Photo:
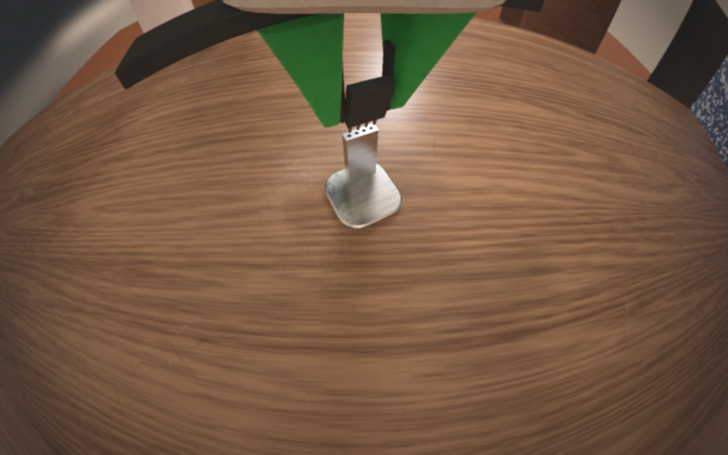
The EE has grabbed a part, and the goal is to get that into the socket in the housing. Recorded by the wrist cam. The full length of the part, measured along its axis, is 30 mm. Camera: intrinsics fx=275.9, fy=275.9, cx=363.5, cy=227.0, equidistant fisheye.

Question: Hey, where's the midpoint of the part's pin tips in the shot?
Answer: (362, 127)
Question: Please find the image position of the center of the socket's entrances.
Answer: (360, 131)
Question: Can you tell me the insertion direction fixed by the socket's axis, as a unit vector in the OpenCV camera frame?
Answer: [0.00, 0.44, 0.90]
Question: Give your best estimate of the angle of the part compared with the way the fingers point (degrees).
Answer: 20°
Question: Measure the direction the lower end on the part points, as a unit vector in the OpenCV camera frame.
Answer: [-0.11, 0.12, 0.99]
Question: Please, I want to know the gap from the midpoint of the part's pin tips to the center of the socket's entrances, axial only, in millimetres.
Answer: 7.0 mm
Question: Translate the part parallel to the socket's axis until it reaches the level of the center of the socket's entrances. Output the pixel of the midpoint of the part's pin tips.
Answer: (362, 139)
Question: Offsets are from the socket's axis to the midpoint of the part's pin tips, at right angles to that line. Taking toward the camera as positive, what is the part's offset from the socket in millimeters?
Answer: 4.9 mm
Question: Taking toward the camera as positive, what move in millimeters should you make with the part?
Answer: -4.9 mm
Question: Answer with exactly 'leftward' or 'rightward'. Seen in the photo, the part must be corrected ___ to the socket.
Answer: leftward
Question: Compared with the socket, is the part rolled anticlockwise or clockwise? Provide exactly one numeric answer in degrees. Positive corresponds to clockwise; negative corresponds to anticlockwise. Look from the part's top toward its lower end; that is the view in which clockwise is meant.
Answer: 4
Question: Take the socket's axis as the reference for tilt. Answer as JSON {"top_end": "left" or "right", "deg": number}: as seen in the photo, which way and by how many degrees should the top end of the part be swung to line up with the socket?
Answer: {"top_end": "left", "deg": 6}
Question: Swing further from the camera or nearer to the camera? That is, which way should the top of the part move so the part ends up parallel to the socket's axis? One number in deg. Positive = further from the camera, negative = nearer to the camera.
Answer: 19
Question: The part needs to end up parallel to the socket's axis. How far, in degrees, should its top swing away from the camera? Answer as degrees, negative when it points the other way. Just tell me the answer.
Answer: 19
